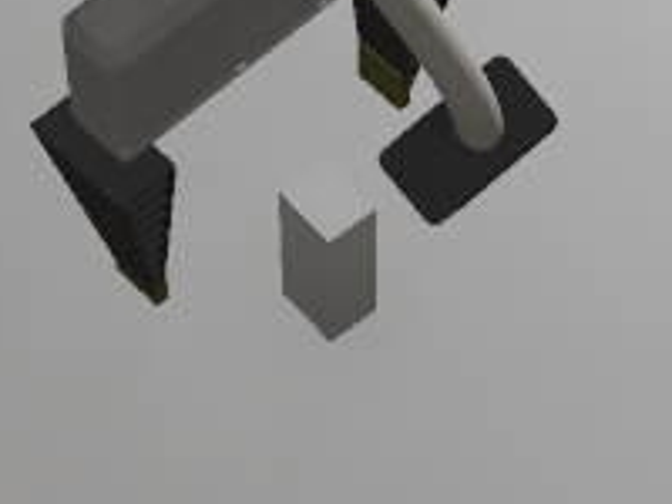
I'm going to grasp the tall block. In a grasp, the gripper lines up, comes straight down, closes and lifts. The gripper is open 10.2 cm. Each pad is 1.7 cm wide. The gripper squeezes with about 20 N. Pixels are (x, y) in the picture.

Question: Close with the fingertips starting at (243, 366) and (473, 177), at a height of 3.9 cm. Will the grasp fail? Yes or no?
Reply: No
